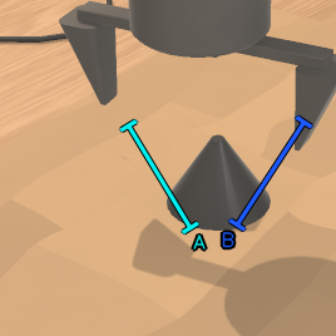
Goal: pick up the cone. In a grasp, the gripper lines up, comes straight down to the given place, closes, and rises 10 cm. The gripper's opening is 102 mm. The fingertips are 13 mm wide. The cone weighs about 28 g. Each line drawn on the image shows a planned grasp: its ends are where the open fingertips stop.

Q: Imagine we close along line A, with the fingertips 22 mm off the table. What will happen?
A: The fingers miss it, and close on air.
